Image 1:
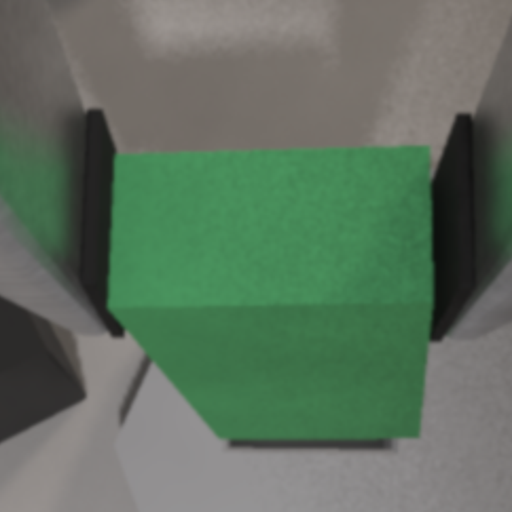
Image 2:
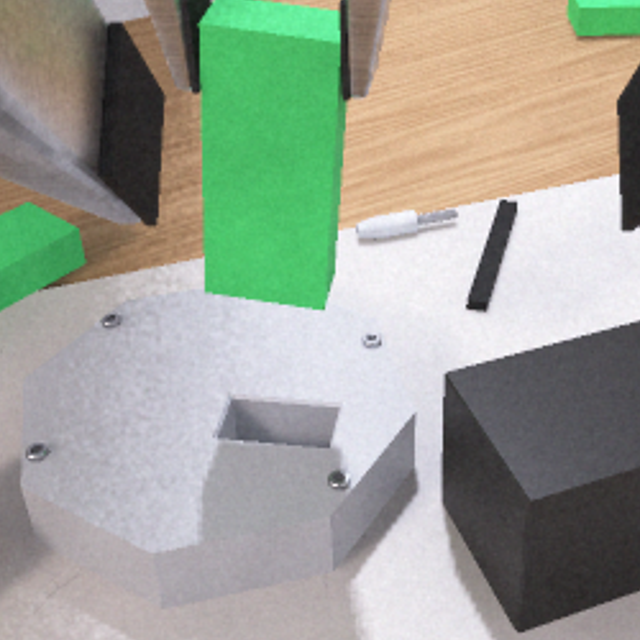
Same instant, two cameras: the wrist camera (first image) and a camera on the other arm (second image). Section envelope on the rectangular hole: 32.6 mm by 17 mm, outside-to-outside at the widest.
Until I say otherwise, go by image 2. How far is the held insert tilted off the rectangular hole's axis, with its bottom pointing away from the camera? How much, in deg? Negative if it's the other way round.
3
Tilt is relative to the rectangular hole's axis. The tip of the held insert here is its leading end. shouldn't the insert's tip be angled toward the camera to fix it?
yes
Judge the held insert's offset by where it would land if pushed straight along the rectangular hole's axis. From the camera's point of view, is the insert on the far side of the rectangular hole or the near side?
The far side
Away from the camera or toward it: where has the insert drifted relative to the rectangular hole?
Away from it
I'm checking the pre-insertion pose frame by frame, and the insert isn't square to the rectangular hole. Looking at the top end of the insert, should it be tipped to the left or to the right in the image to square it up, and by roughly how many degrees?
To the left, about 5°
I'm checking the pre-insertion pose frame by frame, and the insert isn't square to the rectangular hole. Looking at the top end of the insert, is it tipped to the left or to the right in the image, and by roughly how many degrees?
To the right, about 5°
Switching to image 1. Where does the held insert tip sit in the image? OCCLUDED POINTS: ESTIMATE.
(318, 389)
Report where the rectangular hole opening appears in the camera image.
(309, 405)
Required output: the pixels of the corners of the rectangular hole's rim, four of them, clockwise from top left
(228, 362), (392, 364), (392, 449), (226, 447)
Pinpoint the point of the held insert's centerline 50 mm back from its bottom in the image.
(291, 301)
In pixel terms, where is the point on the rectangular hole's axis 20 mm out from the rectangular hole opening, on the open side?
(313, 387)
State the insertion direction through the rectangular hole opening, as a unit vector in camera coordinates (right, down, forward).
[0.00, 0.20, 0.98]
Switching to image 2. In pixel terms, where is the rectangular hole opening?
(279, 420)
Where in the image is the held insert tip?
(271, 282)
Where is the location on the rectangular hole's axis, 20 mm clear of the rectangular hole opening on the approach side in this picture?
(274, 367)
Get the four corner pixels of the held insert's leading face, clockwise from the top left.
(221, 256), (334, 273), (324, 310), (205, 292)
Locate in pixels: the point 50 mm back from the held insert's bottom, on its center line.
(275, 120)
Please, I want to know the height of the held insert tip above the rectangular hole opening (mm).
45.2 mm
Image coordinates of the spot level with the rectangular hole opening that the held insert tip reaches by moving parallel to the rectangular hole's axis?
(282, 408)
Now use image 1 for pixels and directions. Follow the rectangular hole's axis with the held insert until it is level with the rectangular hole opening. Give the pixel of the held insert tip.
(310, 430)
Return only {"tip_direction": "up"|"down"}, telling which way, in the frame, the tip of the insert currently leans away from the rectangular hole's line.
{"tip_direction": "down"}
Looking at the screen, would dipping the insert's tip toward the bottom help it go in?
No
